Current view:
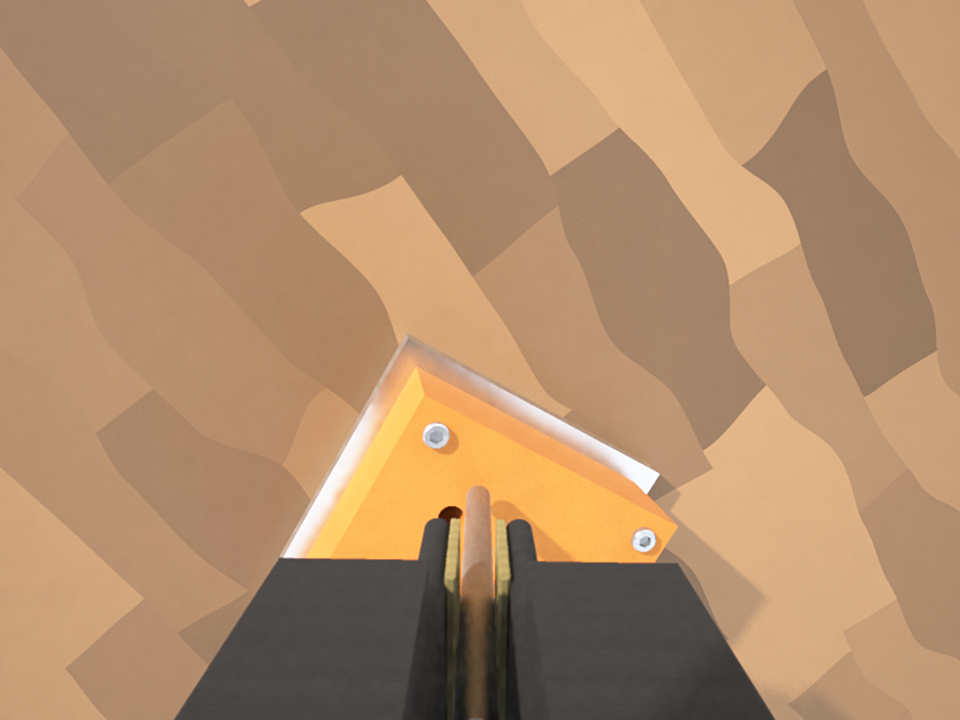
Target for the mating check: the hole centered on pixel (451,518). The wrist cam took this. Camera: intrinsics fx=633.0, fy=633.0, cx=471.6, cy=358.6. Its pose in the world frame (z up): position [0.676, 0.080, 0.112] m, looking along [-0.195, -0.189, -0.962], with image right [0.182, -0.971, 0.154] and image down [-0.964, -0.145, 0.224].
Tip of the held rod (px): (478, 496)
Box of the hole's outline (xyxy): [437, 505, 464, 530]
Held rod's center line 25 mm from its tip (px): (477, 563)
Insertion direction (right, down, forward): [-0.15, -0.22, 0.96]
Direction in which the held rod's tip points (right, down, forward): [0.01, -0.17, 0.98]
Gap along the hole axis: 0.004 m
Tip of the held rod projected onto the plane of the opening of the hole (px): (475, 487)
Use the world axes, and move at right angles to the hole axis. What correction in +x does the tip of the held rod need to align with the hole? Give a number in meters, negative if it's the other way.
-0.007
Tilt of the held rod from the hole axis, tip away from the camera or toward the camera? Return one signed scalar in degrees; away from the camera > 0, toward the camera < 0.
6
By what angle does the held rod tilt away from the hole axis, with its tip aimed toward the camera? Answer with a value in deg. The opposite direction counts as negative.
-6
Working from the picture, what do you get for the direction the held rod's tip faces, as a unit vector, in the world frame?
[-0.02, -0.17, -0.98]
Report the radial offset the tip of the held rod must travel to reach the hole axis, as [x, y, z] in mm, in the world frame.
[-6.6, 3.4, 0.0]
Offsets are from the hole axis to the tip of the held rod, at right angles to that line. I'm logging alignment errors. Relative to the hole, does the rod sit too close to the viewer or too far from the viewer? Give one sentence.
It sits too close to the viewer.
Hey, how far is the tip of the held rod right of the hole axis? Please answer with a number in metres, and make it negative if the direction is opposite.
0.006
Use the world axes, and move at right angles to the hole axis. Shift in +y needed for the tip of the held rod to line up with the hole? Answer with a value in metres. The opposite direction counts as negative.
0.003
